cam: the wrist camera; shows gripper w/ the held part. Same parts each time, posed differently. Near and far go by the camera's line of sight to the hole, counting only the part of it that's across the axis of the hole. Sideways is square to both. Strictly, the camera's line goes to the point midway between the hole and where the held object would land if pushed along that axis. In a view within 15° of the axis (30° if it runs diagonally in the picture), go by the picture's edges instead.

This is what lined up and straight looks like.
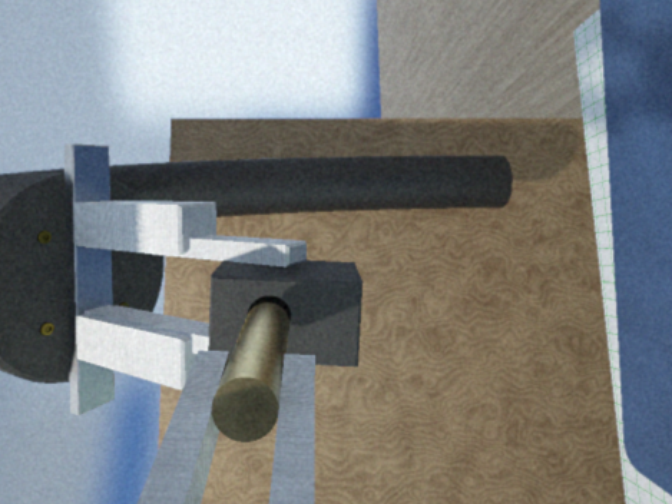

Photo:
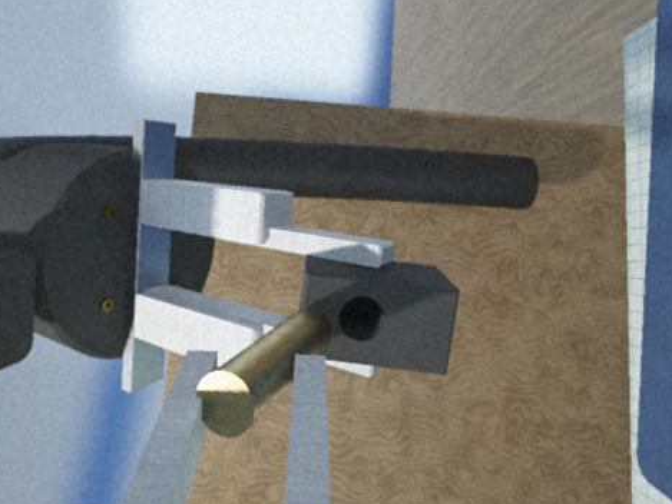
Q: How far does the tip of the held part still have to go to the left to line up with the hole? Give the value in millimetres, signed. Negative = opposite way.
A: -13

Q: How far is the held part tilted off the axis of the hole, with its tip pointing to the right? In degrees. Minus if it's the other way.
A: 19

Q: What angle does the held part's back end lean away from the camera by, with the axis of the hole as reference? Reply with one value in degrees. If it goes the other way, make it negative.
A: -6
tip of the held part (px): [310, 329]
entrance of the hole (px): [361, 318]

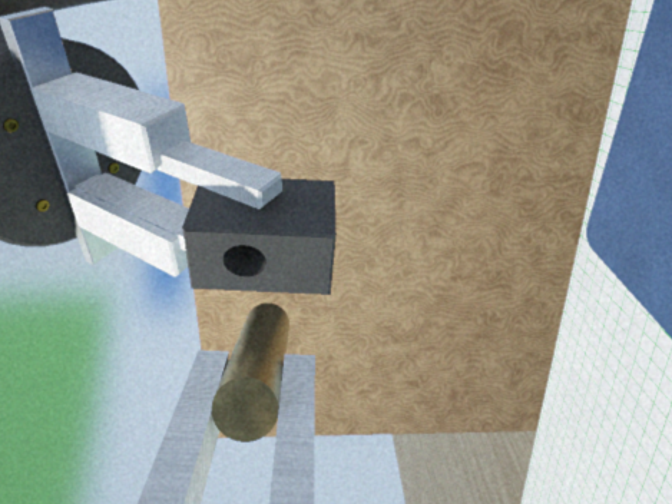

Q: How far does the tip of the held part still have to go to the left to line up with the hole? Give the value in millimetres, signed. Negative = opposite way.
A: 8

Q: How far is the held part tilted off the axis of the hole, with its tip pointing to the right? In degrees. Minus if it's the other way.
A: 4

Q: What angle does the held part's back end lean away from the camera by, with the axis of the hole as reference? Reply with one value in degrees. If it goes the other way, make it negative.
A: -32
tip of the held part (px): [267, 324]
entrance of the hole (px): [244, 261]

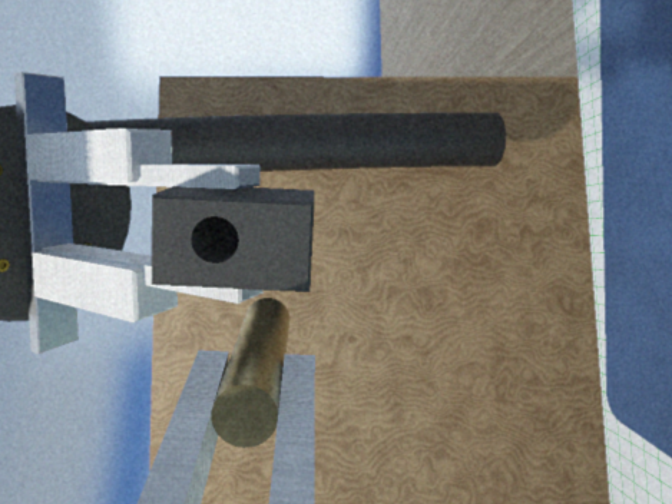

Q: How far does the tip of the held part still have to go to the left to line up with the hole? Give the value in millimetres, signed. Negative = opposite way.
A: 20

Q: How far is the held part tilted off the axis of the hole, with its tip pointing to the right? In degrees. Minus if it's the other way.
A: 0

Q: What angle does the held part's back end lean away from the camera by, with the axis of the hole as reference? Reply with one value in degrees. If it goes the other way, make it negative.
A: 0
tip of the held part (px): [267, 319]
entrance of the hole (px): [214, 239]

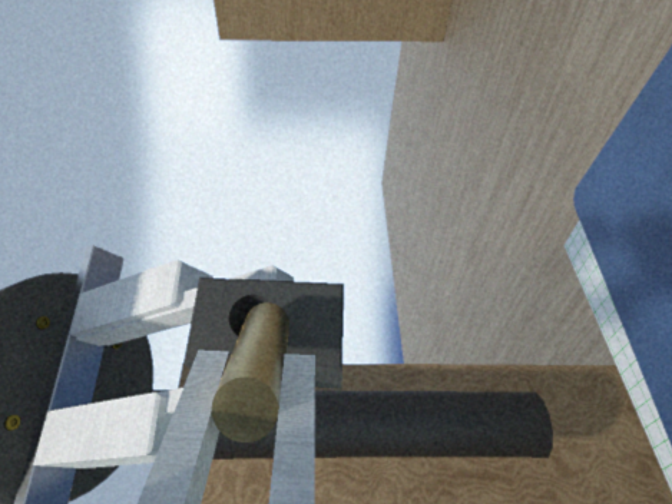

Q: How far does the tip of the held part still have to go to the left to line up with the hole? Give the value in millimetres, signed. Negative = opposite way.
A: 3

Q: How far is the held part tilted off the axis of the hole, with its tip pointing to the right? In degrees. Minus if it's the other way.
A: 13

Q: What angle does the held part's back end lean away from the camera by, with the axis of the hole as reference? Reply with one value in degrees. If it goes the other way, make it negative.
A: -32
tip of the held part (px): [267, 324]
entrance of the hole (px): [251, 316]

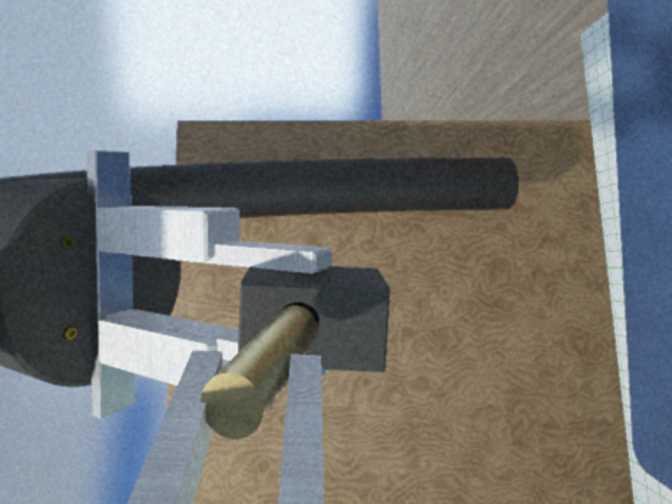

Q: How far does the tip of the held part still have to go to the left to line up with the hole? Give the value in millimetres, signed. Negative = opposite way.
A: -1

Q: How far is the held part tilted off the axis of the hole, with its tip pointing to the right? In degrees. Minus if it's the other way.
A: 13

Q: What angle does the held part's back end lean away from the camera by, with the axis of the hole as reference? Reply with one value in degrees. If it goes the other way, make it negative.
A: 0
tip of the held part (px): [295, 327]
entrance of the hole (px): [298, 323]

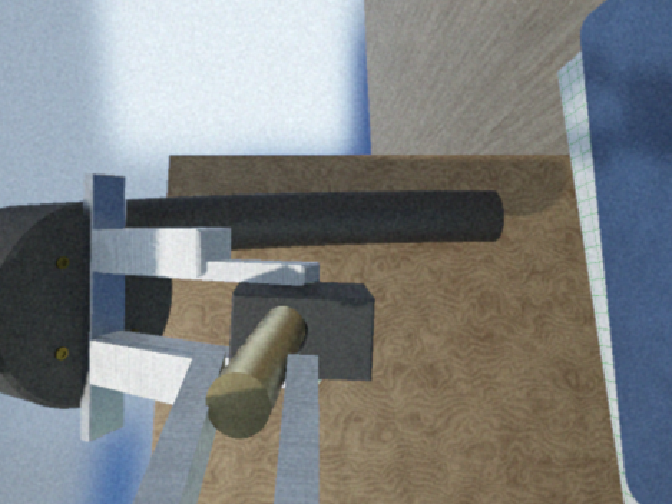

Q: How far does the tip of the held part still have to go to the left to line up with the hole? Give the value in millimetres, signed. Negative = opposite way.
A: -1

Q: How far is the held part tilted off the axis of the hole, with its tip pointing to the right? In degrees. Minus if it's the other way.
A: 8

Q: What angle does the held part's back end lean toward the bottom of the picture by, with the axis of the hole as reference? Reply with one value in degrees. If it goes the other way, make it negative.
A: 2
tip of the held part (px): [283, 328]
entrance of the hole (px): [287, 333]
